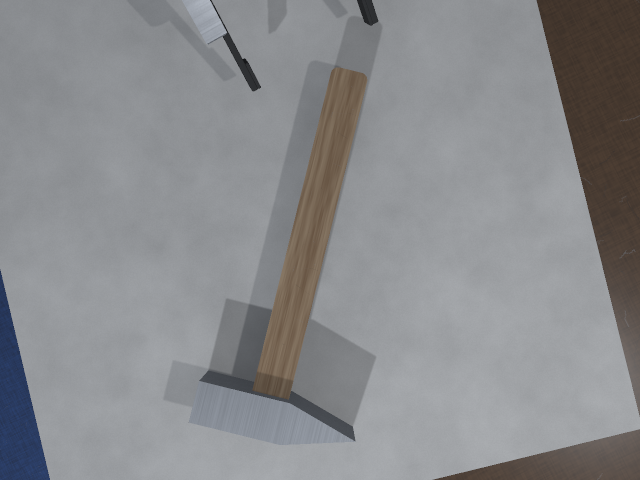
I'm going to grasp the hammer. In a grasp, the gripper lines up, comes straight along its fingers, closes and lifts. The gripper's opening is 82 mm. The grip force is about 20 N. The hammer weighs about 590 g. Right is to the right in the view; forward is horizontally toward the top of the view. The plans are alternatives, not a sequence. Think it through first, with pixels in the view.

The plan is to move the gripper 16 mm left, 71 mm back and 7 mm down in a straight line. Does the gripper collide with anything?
Path of the gripper's tip: (313, 54) to (290, 162)
Height above the table: 25 mm to 18 mm
After 33 mm, a finger hits the hammer at (356, 72).
Answer: Yes.

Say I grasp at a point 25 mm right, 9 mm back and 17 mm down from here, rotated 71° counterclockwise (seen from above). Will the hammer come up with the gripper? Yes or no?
Open fingertips: (339, 19) and (361, 134)
Their height above the table: 8 mm
Way in: a finger hits the hammer at (330, 137).
Answer: No
